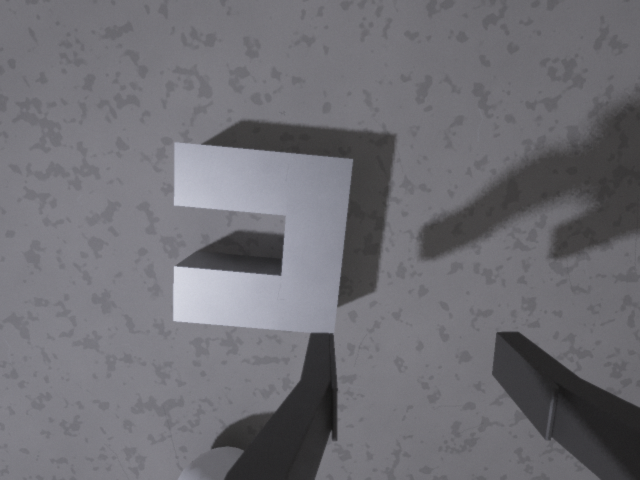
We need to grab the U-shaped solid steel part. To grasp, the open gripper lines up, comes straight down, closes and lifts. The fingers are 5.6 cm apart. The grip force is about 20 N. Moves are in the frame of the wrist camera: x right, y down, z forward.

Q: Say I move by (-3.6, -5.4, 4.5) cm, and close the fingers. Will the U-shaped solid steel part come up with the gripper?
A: No

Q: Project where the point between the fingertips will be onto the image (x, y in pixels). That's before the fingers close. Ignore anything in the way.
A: (312, 209)

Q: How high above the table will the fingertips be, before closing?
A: 0.9 cm

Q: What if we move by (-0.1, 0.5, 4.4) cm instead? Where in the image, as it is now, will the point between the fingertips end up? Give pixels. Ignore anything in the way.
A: (387, 334)

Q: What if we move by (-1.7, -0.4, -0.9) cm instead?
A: (367, 351)
